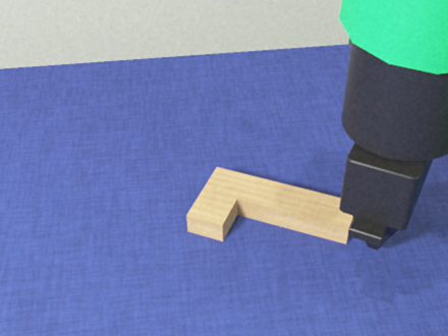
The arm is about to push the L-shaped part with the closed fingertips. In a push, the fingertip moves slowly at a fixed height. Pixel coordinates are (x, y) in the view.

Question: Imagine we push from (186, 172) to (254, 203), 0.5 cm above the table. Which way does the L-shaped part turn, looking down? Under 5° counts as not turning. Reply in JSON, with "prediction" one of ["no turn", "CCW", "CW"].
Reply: {"prediction": "no turn"}
